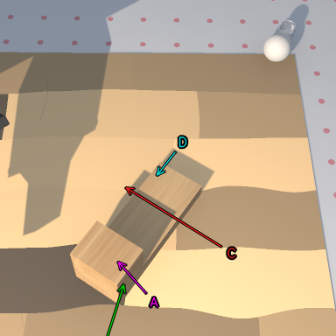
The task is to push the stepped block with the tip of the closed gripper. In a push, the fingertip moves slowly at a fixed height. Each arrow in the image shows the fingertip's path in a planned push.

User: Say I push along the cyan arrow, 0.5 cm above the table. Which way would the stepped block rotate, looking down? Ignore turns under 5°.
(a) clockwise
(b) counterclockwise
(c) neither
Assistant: c
